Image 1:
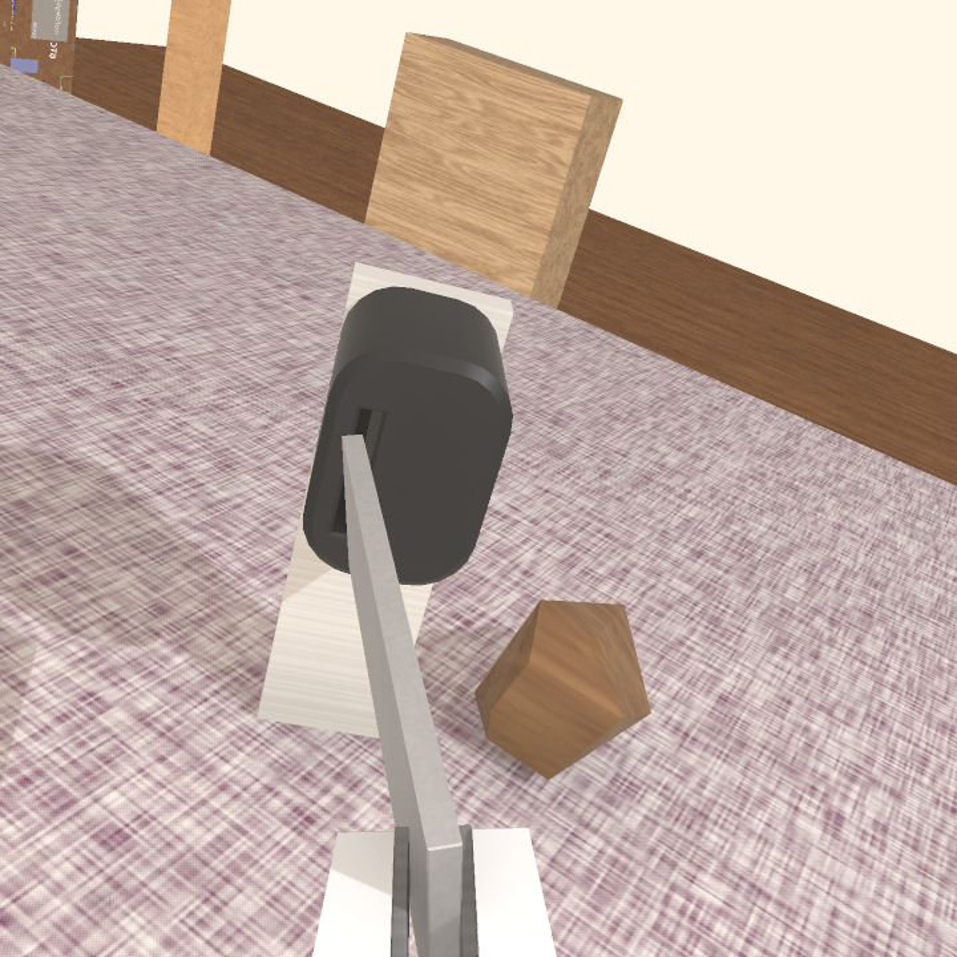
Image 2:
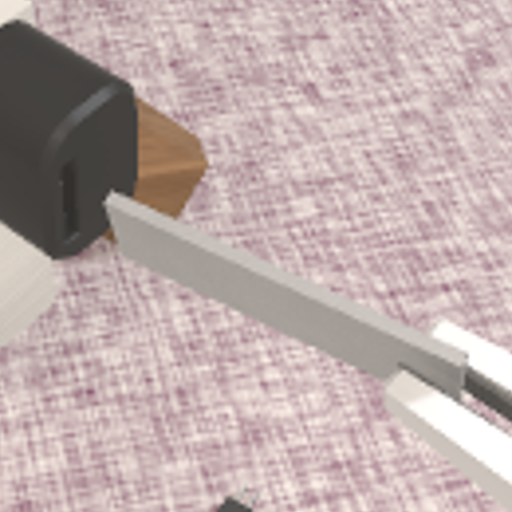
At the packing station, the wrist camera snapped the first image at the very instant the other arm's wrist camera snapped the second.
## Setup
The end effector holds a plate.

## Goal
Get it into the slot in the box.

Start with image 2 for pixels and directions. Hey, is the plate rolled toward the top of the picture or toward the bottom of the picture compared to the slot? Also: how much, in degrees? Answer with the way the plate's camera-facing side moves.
14 deg down

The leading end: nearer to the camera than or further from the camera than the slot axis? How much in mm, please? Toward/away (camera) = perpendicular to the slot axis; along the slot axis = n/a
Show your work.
Image 2: leading end at (116, 224), slot at (71, 201)
Image 1: leading end at (355, 501), slot at (356, 475)
Let g be the gap along the axis, d the offset away from image 2's camera, and s the offset downward in image 2
s ≈ -1.5 mm
In image 2 it looks 11.4 mm out along the axis: 0.88 g + 0.48 d = 11.4
In image 1 it looks 4.4 mm out along the axis: 0.47 g + 0.79 d + 0.39 s = 4.4
Solving: g = 14.1 mm, d = -2.1 mm
Answer: 2.1 mm nearer

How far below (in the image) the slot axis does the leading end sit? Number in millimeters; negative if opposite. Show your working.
Leading end at (116, 224), slot at (71, 201)
Gap along the axis ≈ 14.2 mm
Pushed straight in, it lands at (71, 194)
Its miss has a component of 6.3 px toward the top of the picture
Scale that way ≈ 4.26 px/mm
Offset = 6.3 / 4.26 = 1.5 mm
Answer: -1.5

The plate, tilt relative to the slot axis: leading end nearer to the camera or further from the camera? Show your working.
If it were straight, the plate would be seen about 63° from end-on
It's seen about 68° from end-on
Its rear end leans 68 - 63 = 5° further from the camera, so its leading end points nearer to the camera
Answer: nearer

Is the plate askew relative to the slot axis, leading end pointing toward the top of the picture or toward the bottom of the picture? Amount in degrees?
8 deg down

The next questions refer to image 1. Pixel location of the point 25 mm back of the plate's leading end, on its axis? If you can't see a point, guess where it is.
(373, 589)

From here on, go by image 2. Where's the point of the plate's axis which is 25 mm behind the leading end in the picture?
(211, 268)

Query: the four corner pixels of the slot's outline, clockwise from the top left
(63, 168), (75, 159), (79, 233), (67, 242)

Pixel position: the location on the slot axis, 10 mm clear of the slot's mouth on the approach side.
(102, 222)

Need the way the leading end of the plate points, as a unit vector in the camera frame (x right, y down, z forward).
[-0.82, -0.38, 0.44]

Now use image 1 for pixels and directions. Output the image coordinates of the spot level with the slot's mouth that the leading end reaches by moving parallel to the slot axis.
(359, 462)

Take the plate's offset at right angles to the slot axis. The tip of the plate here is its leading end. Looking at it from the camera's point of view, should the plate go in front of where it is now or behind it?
behind

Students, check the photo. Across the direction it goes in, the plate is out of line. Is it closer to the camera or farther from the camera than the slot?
Closer
